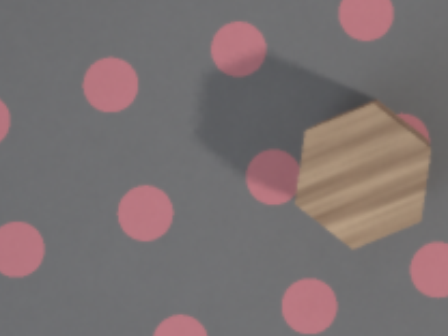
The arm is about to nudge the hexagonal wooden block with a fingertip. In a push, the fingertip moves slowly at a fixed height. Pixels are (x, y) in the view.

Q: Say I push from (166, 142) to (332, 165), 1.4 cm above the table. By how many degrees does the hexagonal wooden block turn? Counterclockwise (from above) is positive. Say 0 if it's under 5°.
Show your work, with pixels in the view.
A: In the view, it goes mostly right.
The center of mass is at (365, 168).
The push's line passes through the center of mass.
Pushing right, through the center of mass, slides it with almost no turn.
Answer: 0
